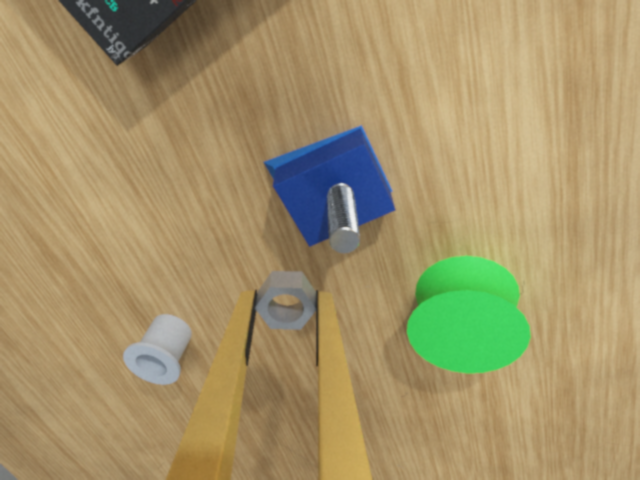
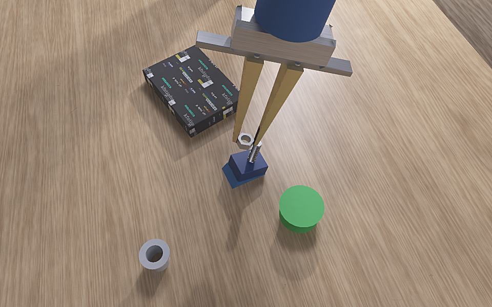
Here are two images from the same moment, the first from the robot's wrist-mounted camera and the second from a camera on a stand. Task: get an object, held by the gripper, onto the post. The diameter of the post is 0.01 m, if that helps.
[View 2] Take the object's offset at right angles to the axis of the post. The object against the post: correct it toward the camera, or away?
away

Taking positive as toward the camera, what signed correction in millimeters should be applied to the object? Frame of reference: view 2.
-17.2 mm

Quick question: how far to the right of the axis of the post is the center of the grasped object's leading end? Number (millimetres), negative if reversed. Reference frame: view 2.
-13.8

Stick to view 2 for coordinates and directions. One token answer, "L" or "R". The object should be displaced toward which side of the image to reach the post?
R

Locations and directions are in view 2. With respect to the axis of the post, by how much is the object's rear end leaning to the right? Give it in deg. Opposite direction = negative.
0
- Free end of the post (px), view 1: (344, 241)
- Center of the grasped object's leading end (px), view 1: (287, 291)
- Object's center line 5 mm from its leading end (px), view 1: (286, 301)
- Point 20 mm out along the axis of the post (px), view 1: (347, 278)
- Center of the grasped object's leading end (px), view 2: (244, 143)
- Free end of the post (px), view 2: (257, 142)
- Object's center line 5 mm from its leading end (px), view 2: (245, 141)
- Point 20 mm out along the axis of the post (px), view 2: (262, 131)
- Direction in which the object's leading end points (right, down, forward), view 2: [-0.22, 0.60, 0.77]
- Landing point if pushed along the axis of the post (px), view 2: (242, 149)
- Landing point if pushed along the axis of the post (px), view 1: (288, 273)
